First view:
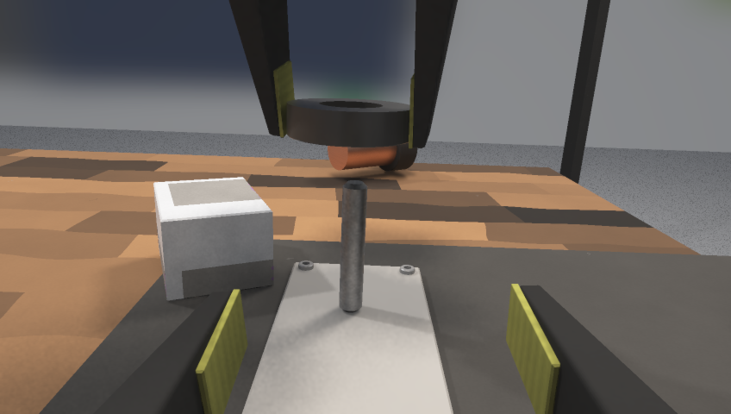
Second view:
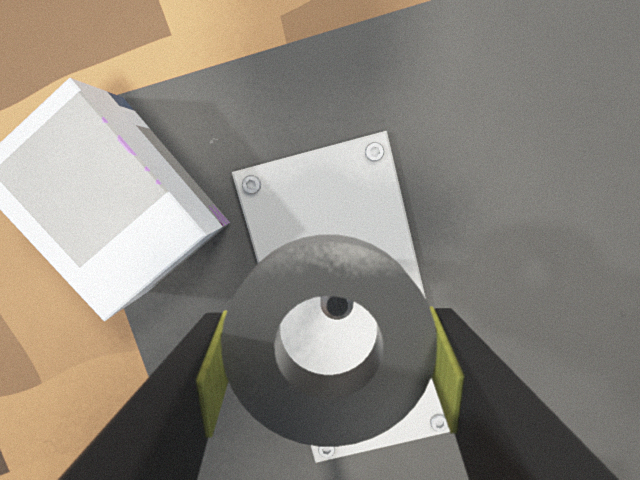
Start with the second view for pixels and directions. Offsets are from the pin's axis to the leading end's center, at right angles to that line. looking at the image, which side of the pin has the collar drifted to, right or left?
left
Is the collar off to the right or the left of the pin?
It's off to the left.
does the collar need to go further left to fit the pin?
no
